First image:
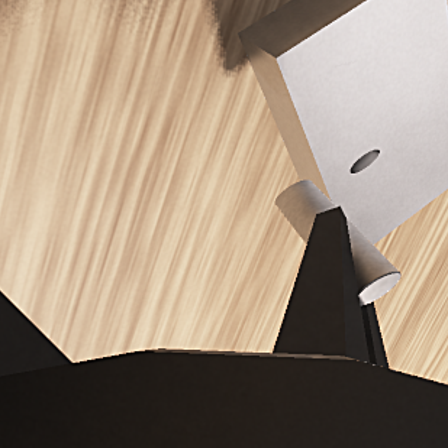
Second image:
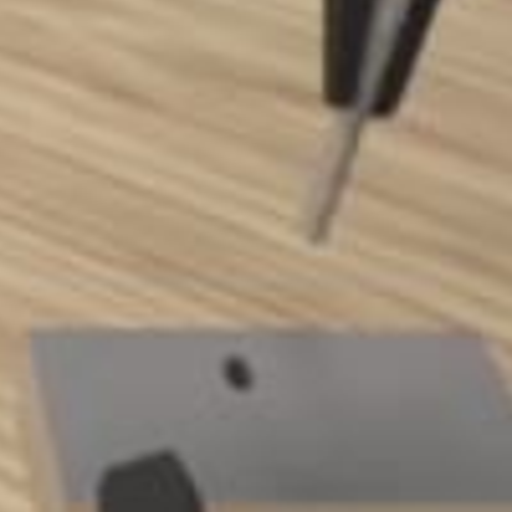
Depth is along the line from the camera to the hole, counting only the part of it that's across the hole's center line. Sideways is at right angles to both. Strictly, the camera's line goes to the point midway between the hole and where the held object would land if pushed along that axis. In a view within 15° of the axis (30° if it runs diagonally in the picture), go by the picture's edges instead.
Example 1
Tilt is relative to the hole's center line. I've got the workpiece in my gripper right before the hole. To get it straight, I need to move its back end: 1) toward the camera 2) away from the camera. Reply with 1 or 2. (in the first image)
2

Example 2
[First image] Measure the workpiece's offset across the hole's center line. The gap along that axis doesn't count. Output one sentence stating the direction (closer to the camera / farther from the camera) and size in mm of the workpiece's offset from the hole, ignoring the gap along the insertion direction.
The workpiece is 18.6 mm closer to the camera.

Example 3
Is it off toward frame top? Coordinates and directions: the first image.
No

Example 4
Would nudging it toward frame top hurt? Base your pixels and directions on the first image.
No

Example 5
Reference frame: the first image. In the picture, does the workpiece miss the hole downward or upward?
It misses downward in the picture.
